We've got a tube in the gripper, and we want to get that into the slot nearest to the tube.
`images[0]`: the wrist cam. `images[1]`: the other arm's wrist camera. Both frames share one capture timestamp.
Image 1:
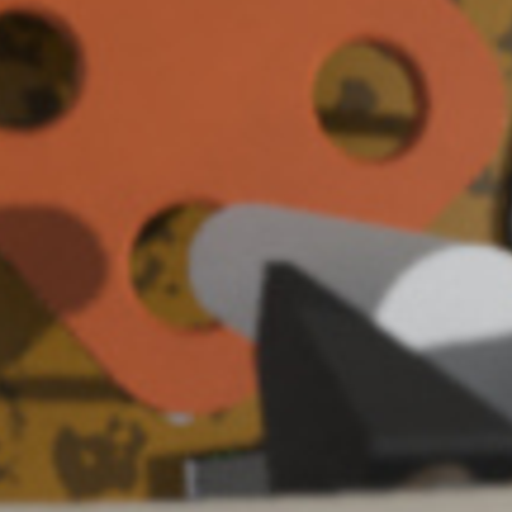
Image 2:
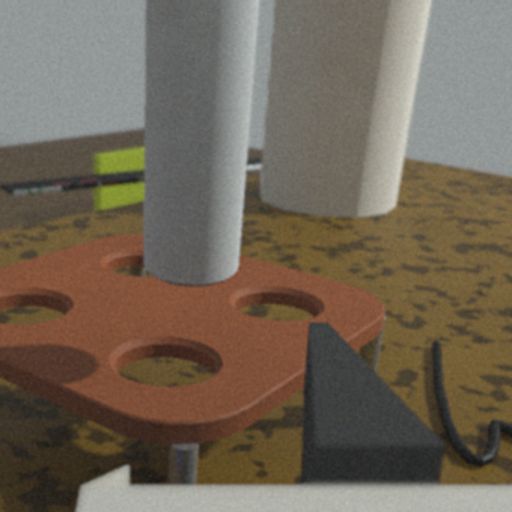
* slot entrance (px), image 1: (190, 265)
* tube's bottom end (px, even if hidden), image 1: (247, 264)
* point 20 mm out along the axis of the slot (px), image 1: (221, 265)
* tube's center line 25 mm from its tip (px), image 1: (296, 284)
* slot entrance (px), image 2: (166, 359)
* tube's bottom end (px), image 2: (190, 268)
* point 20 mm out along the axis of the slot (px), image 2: (169, 262)
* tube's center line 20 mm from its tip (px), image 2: (195, 162)
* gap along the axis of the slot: 19 mm
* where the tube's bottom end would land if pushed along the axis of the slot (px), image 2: (186, 358)
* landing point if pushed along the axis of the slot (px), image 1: (215, 264)
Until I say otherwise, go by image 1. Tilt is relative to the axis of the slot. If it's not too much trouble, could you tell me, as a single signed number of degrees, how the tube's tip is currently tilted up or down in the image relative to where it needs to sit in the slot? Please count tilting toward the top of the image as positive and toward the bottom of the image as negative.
+5.8°
